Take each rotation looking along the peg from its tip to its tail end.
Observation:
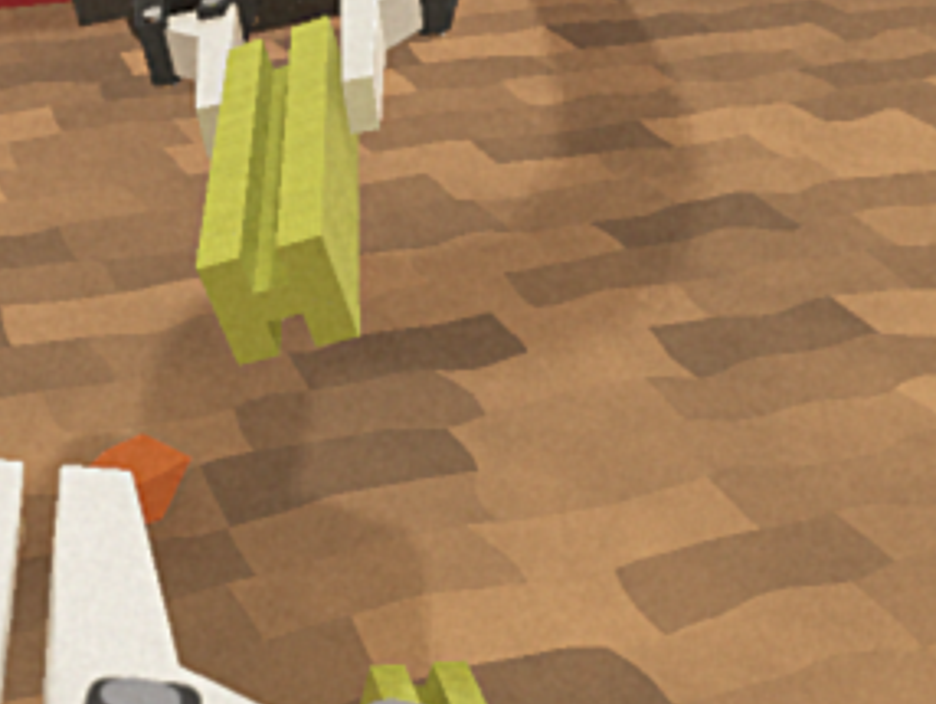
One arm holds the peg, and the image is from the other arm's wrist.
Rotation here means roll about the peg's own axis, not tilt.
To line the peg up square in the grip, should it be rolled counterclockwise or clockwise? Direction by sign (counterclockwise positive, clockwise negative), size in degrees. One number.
-8
